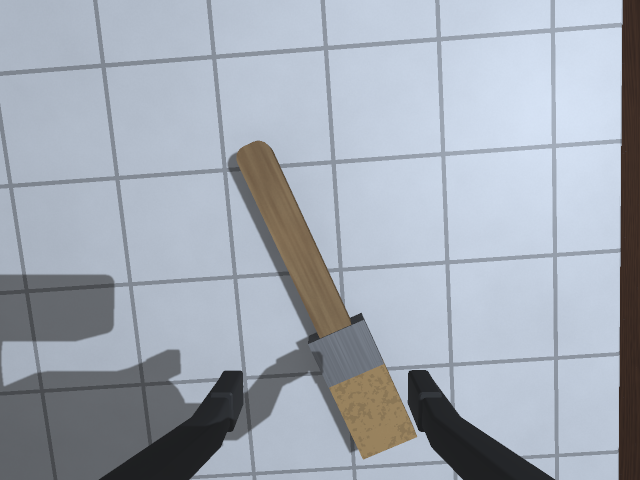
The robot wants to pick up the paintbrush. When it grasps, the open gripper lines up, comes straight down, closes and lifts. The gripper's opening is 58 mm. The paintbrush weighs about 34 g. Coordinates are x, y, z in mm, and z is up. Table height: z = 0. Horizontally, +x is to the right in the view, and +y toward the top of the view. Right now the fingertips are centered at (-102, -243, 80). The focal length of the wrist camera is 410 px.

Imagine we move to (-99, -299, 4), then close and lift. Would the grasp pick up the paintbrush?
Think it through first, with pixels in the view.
Open fingertips: (278, 420) and (383, 420)
Their height above the table: 4 mm
Way in: a finger hits the paintbrush at (386, 439).
Answer: No
